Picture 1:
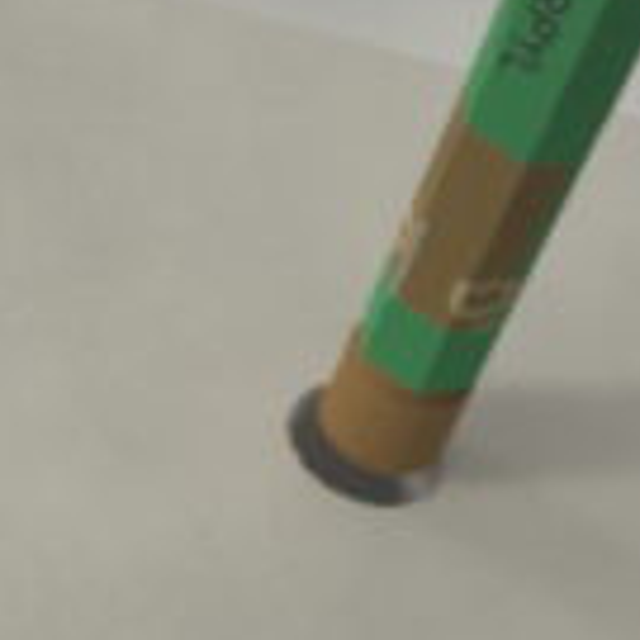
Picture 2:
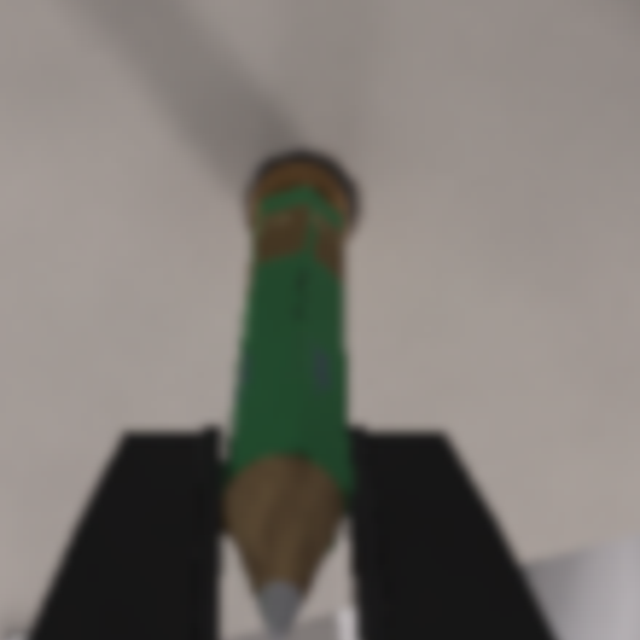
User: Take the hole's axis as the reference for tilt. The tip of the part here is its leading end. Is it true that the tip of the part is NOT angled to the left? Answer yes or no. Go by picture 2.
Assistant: yes
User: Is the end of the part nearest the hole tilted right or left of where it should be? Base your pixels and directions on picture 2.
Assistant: right
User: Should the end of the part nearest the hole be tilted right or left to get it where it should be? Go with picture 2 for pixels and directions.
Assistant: left
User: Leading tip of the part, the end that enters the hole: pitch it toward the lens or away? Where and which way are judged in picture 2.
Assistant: Toward the lens
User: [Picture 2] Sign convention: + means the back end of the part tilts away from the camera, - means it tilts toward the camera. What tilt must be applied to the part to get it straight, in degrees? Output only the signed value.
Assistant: +3
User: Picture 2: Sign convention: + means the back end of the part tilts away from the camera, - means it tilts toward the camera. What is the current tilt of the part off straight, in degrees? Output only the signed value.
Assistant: -3
